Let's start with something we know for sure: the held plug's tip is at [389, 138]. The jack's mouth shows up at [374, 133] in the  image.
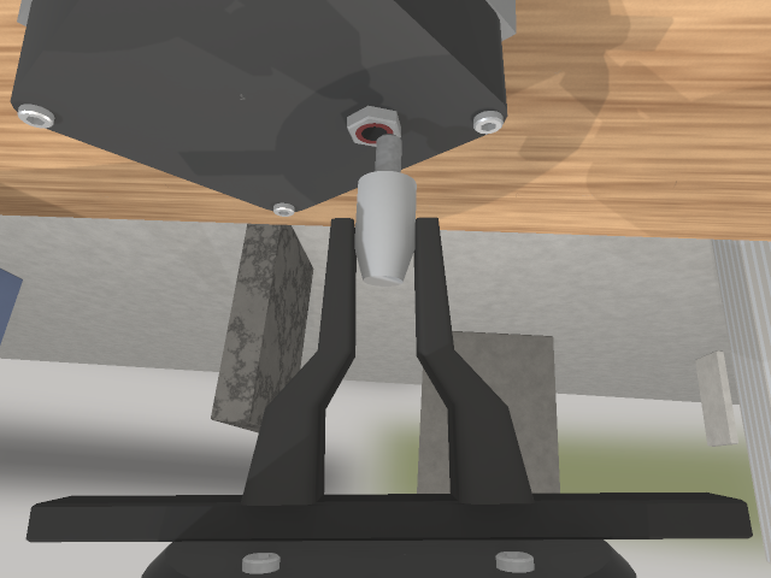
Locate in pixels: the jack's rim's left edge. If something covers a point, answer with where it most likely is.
[361, 133]
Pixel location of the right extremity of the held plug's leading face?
[398, 138]
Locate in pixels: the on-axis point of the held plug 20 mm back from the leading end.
[385, 224]
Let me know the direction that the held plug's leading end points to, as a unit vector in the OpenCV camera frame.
[0.04, -0.96, 0.26]
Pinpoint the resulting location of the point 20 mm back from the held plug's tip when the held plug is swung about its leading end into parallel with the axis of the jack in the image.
[390, 224]
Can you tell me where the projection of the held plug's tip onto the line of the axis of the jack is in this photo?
[374, 147]
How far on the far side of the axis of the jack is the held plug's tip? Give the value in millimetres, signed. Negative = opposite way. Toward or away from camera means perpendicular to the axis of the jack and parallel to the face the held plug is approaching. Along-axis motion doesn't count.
-3.8
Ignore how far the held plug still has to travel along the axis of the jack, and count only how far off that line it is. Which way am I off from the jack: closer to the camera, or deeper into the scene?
Closer to the camera.
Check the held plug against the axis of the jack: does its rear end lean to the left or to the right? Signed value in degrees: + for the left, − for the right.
2.9
